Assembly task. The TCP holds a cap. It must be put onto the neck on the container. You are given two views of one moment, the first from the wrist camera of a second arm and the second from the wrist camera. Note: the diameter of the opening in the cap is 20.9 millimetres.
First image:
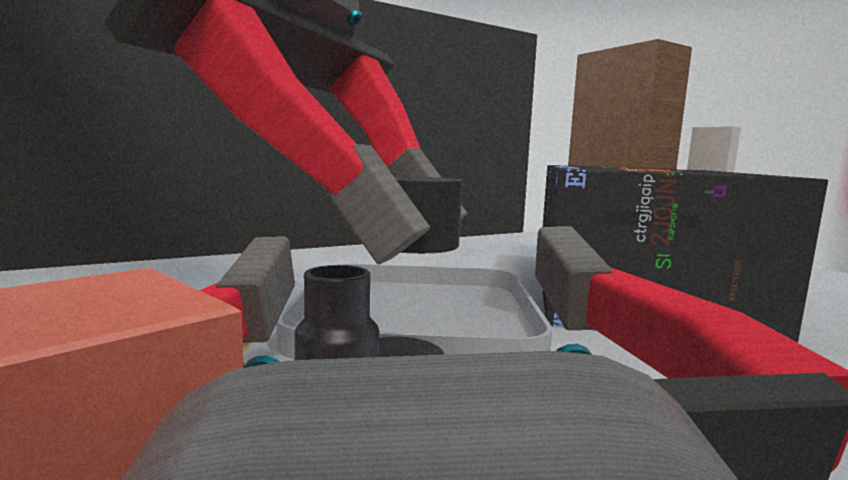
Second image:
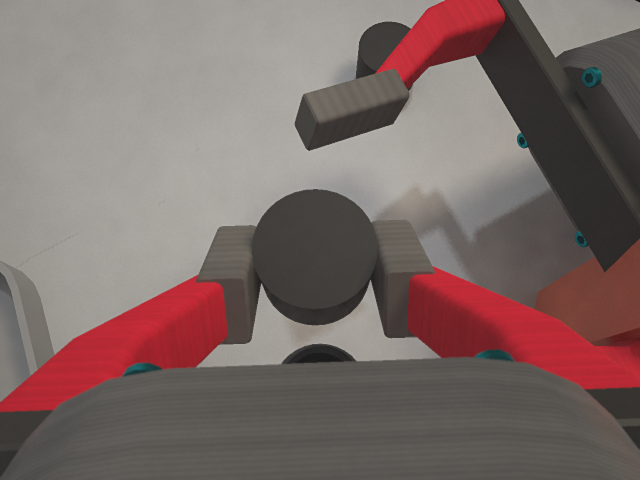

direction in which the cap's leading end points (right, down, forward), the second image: [0.00, 0.32, 0.95]
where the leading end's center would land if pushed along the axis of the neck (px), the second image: (316, 283)
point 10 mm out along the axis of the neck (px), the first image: (337, 239)
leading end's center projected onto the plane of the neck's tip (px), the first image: (414, 281)
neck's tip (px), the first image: (337, 271)
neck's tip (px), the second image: (319, 388)

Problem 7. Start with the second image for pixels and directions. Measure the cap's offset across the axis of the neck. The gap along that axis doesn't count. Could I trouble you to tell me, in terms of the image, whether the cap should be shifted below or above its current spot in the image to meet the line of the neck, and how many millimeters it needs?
Below, 24.9 mm

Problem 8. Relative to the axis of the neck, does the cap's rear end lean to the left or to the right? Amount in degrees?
0°
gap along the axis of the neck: 10.6 mm
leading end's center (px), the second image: (315, 271)
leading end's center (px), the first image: (415, 245)
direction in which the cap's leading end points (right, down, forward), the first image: [-0.03, 0.98, 0.19]

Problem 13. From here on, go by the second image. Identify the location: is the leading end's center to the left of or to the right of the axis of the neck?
left
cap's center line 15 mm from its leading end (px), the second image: (314, 251)
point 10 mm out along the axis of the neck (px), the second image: (319, 385)
